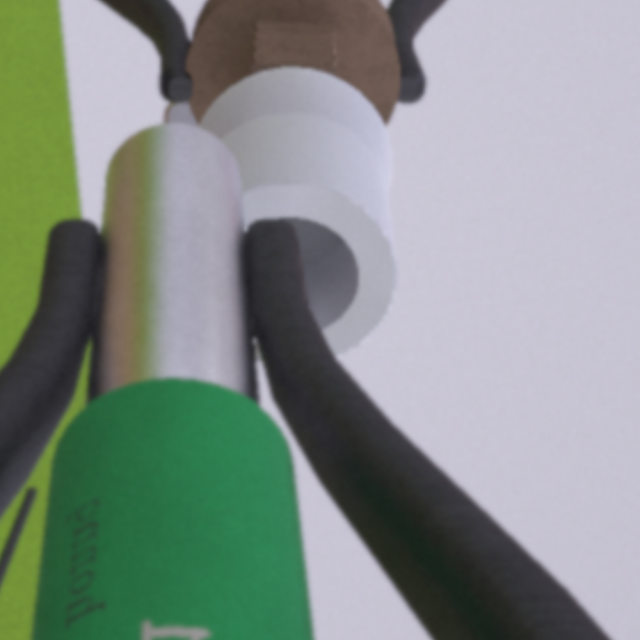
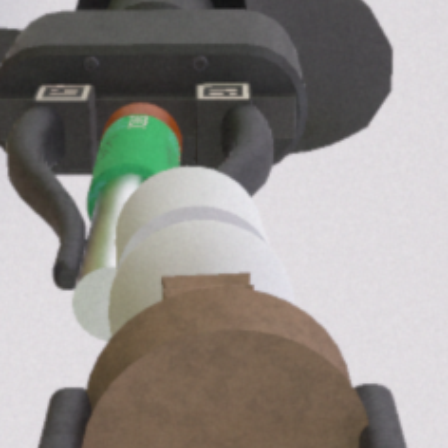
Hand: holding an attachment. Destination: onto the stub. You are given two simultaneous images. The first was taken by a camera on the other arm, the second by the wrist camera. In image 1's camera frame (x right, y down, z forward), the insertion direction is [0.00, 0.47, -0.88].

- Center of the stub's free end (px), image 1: (172, 184)
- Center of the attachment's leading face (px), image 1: (289, 277)
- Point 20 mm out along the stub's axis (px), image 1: (172, 118)
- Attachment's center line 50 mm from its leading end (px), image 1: (291, 130)
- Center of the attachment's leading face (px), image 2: (188, 237)
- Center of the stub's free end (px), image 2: (114, 305)
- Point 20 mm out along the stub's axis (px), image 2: (106, 349)
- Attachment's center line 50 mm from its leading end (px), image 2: (207, 345)
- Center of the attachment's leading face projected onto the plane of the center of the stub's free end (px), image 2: (189, 230)
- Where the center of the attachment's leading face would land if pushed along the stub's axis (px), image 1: (291, 292)

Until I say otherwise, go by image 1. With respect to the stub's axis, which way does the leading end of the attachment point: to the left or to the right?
Left

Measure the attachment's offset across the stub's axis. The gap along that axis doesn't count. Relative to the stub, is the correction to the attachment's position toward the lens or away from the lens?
Toward the lens

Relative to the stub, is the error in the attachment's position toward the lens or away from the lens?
Away from the lens

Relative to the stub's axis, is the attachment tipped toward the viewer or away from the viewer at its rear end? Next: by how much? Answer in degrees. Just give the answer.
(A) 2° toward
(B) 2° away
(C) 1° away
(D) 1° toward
B

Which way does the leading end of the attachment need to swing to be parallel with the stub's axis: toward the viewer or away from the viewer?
Away

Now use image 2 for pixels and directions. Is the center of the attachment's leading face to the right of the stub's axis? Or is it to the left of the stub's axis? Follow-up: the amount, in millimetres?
Right, 13.8 mm
